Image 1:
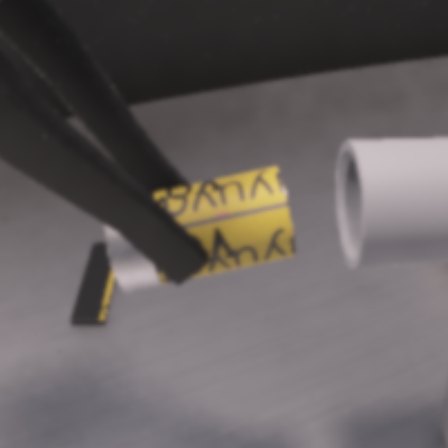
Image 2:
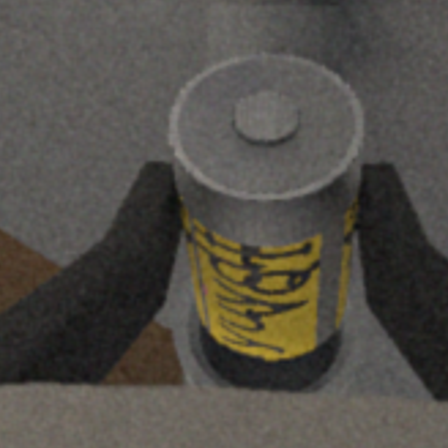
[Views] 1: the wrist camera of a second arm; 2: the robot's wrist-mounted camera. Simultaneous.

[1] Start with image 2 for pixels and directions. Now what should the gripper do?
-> Tilt the held part's back end 10.0° toward the camera, pivoting on its tip. Shift the held part 1.0 mm toward the camera. Then push it straight in.
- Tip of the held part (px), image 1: (286, 210)
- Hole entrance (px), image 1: (348, 204)
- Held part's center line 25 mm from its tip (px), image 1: (200, 229)
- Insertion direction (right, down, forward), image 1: [0.99, -0.05, 0.13]
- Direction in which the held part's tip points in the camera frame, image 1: [0.98, -0.21, 0.06]
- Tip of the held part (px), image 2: (271, 294)
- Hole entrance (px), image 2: (271, 326)
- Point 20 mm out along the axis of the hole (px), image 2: (271, 296)
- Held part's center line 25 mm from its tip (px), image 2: (269, 221)
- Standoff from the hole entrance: 17.9 mm
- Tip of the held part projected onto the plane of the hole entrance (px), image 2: (271, 321)
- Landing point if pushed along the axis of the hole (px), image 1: (348, 207)
